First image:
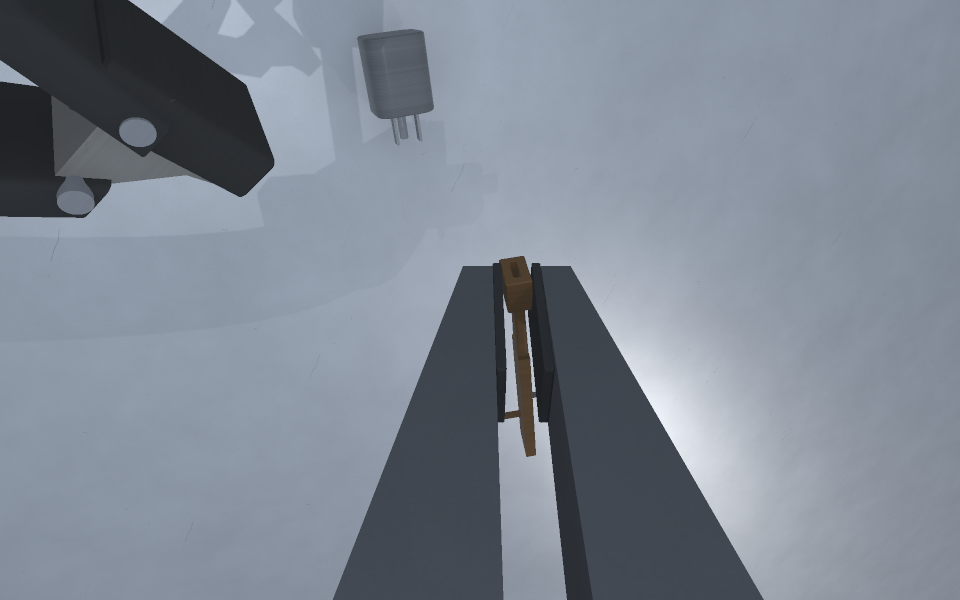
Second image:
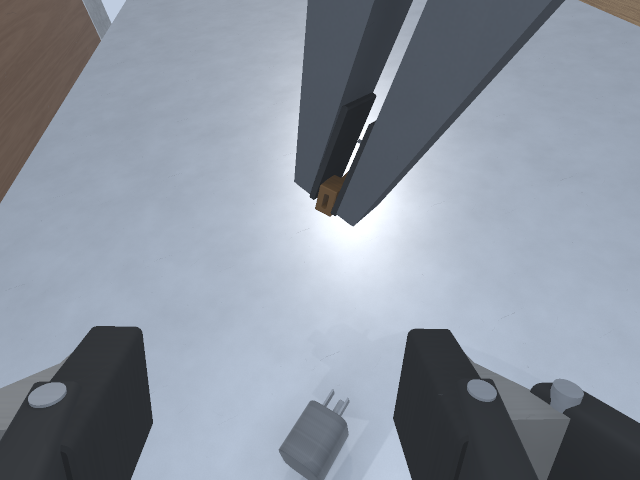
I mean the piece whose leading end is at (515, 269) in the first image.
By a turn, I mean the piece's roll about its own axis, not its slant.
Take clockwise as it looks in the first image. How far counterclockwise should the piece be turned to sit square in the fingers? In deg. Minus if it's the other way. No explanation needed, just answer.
-7.8
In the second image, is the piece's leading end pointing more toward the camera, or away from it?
Toward
